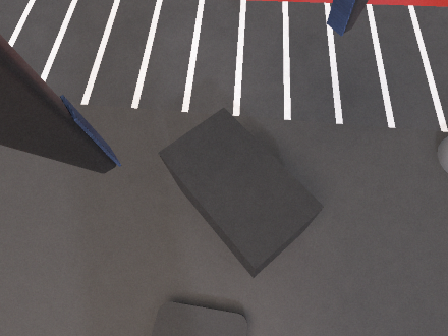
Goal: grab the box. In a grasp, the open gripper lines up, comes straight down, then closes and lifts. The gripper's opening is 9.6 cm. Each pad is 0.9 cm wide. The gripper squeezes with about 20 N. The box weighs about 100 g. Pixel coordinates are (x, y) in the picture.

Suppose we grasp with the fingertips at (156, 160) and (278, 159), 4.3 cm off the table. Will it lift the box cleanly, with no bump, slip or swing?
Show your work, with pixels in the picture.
Way in: clear.
The fingers overlap it by 3.0 cm from their tips.
They meet a corner or a slope.
That's too steep for friction to hold.
Answer: No
